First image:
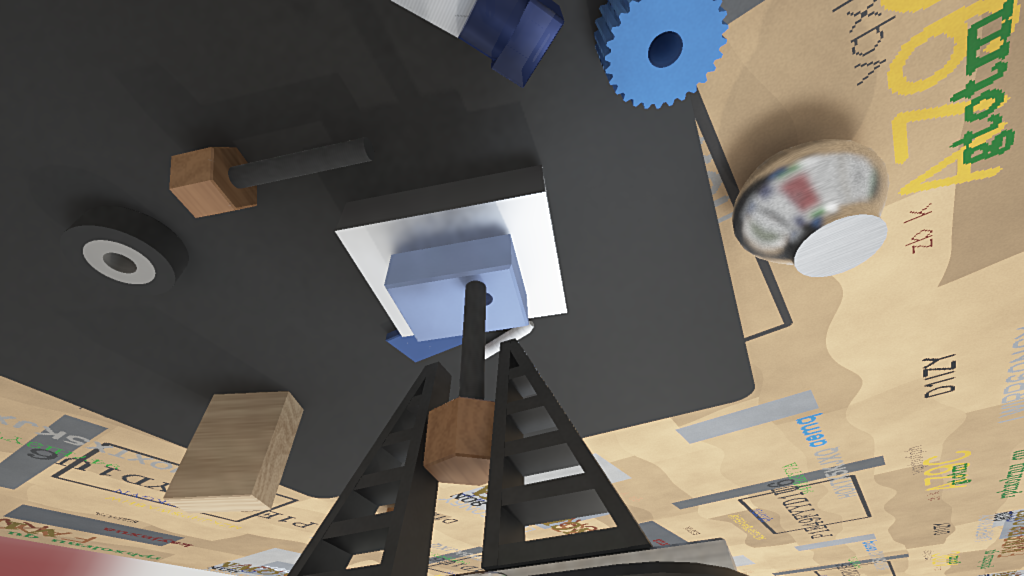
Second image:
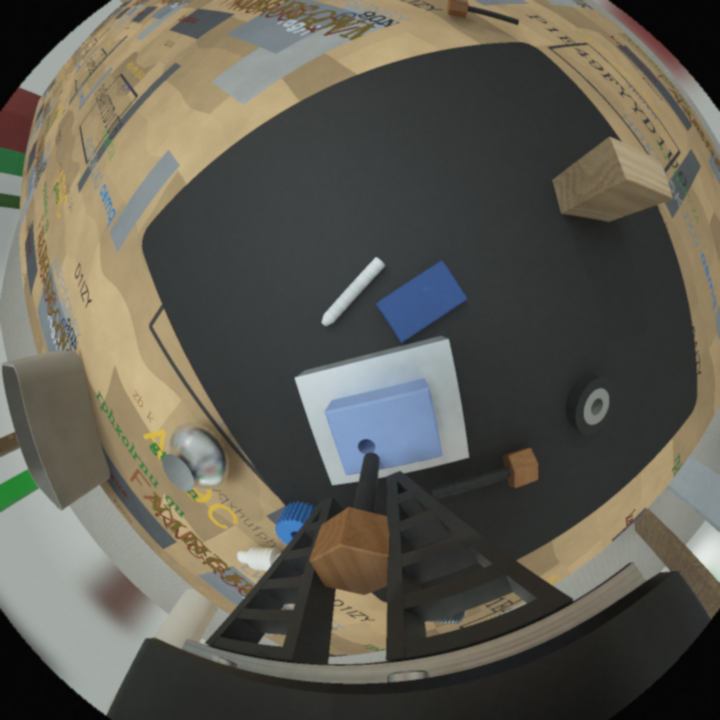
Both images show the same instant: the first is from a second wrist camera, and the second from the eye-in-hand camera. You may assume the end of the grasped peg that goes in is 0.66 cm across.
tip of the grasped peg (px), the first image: x=475, y=287
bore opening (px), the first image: x=482, y=299
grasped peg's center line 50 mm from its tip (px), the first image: x=469, y=442
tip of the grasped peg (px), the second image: x=371, y=459
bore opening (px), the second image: x=366, y=446
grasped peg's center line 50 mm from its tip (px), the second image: x=357, y=552
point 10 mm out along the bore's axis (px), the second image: x=364, y=459
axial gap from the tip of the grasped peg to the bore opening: 0.2 mm
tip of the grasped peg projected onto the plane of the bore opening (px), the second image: x=371, y=459
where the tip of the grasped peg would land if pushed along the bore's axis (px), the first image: x=475, y=287

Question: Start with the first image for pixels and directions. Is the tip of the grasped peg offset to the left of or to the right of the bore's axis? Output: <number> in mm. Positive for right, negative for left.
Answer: -2.1

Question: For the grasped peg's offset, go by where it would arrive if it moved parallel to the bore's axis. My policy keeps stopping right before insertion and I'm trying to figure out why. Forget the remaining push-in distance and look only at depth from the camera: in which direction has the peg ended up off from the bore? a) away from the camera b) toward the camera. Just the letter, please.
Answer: b

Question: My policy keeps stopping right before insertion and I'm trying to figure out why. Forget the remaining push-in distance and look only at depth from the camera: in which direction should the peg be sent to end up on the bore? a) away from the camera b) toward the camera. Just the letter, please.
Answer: a

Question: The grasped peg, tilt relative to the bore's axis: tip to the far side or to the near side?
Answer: near side

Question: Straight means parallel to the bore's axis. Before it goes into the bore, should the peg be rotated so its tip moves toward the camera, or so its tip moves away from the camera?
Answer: It should be rotated so its tip moves away from the camera.

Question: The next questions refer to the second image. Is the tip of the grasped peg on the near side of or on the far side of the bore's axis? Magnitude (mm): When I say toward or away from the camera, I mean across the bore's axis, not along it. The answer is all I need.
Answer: far side, 5.4 mm

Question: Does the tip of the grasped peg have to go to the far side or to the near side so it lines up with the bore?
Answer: near side

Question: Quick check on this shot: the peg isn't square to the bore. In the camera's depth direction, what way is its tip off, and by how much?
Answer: Away from the camera, 1.7°
